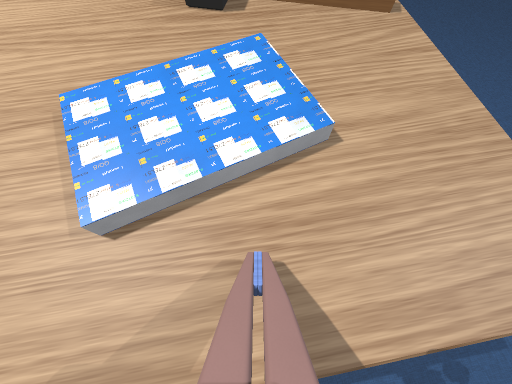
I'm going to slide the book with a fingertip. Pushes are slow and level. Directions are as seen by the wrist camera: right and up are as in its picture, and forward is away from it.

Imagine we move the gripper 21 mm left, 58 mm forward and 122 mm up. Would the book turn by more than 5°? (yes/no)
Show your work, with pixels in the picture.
The push goes from [257, 256] to [235, 107].
In the picture, it goes mostly up.
The center of mass is at [194, 117]. Projected to the push's height, it's at [192, 112].
The push's line passes right of the center of mass.
Pushing up, right of the center of mass, turns it counterclockwise.
Answer: yes

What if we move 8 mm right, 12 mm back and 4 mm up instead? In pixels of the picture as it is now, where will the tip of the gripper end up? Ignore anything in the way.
[270, 254]

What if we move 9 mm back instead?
[258, 260]
